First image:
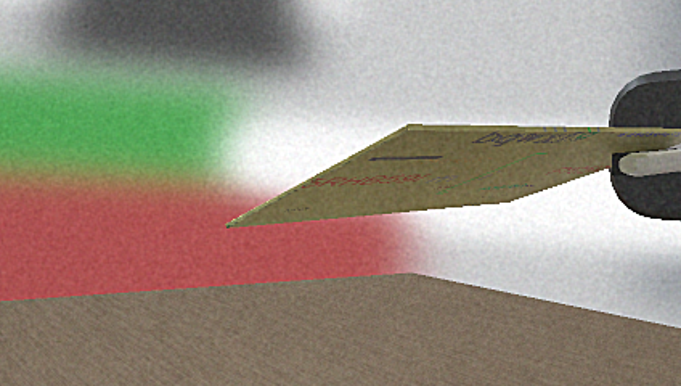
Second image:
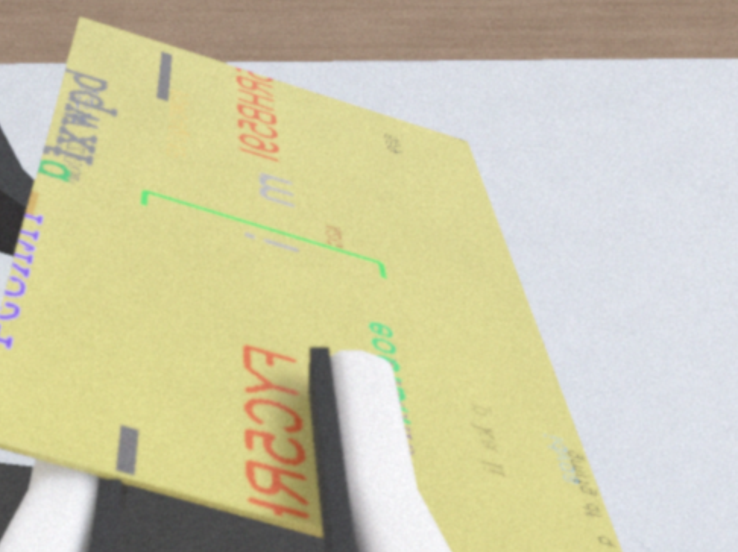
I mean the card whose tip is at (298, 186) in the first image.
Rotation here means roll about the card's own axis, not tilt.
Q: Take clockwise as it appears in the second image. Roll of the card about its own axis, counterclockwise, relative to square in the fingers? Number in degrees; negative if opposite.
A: -19.1

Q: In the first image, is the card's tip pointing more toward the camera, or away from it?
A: toward

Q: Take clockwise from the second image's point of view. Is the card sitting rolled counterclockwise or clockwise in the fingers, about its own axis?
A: clockwise
